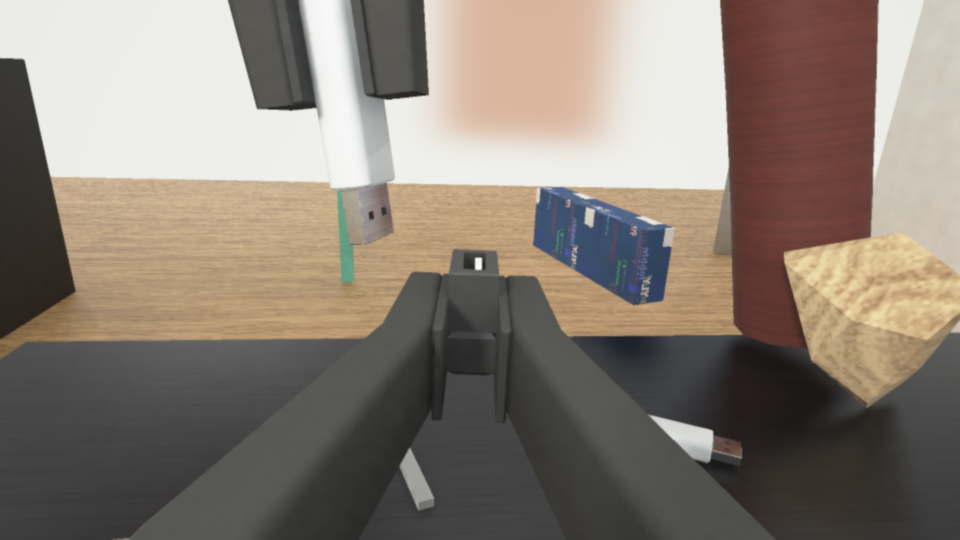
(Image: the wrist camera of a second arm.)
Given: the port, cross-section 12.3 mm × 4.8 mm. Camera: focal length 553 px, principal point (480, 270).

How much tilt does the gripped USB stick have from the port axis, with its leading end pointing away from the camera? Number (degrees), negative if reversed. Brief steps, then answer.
If it were straight, the gripped USB stick would be seen about 75° from end-on
It's seen about 80° from end-on
Its back end leans 80 - 75 = 5° farther from the camera, so its leading end points closer to the camera
Final answer: -5

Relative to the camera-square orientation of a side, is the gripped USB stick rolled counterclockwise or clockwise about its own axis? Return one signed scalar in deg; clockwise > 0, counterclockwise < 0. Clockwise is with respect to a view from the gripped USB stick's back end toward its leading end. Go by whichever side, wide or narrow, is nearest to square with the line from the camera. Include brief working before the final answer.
Across its leading end, its midline runs from (364, 239) to (381, 238)
Square to the camera, that would run from (362, 240) to (382, 237)
So it's rolled about 33° clockwise
Final answer: 33

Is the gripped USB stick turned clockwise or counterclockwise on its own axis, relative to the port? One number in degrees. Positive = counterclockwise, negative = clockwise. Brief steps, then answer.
Across its leading end, its midline runs from (364, 239) to (381, 238)
Matched to the port, that would run from (362, 239) to (382, 237)
So it's rolled about 21° clockwise
Final answer: -21

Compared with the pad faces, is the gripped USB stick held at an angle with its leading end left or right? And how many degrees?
0 degrees

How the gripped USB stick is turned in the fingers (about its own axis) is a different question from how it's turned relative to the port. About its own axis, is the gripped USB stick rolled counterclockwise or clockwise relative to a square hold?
Clockwise

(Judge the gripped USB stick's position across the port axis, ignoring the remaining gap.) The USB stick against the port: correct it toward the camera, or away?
toward the camera

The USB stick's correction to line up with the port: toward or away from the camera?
Toward

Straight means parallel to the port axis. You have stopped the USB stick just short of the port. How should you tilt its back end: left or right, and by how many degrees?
Right, 8°
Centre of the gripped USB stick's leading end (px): (372, 238)
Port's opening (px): (474, 260)
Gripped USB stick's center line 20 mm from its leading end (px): (358, 147)
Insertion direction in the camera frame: [-0.04, 0.95, 0.31]
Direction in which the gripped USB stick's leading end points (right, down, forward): [0.10, 0.96, 0.25]
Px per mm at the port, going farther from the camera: 1.4
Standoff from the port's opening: 3.0 mm
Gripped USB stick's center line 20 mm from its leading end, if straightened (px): (370, 147)
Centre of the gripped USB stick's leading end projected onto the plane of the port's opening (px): (373, 251)
